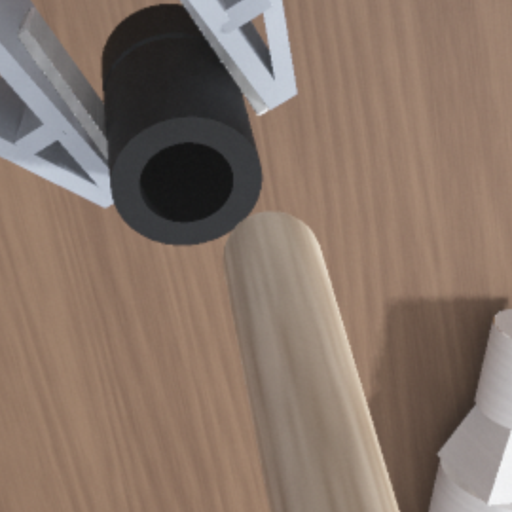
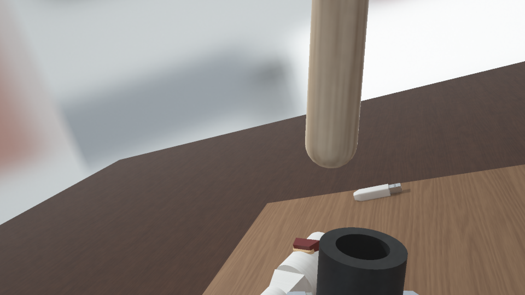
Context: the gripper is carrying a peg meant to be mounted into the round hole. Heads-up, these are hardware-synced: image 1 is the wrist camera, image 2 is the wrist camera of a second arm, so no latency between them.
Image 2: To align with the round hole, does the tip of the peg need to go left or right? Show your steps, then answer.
Tip at [329, 166], round hole at [362, 246]
Gap along the axis ≈ 13.0 mm
Pushed straight in, it lands at [324, 246]
Its miss has a component of 38.1 px left
Scale that way ≈ 6.54 px/mm
Offset = 38.1 / 6.54 = 5.8 mm
=> right
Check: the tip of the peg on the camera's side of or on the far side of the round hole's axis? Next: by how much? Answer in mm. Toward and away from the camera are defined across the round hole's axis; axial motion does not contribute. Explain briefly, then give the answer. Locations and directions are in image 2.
Image 2: tip at [329, 166], round hole at [362, 246]
Image 1: tip at [265, 232], round hole at [186, 183]
Let g be the gap along the axis, d the offset away from image 2's camera, and s the offset to the right in image 2
s ≈ -5.8 mm
In image 2 it looks 10.7 mm out along the axis: 0.89 g + 0.45 d + 0.02 s = 10.7
In image 1 it looks 4.9 mm out along the axis: 0.54 g + 0.83 d + 0.13 s = 4.9
Solving: g = 13.0 mm, d = -1.6 mm
=> camera's side, 1.6 mm
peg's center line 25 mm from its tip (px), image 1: [319, 454]
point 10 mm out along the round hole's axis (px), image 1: [197, 248]
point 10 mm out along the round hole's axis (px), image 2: [367, 186]
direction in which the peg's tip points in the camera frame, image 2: [-0.02, 0.97, 0.24]
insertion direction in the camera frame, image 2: [-0.02, 0.97, 0.24]
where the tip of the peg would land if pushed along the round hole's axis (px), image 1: [244, 148]
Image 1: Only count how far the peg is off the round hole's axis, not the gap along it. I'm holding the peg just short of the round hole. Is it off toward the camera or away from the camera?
It's off toward the camera.
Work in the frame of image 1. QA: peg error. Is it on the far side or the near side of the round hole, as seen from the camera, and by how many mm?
Near side, 2.3 mm
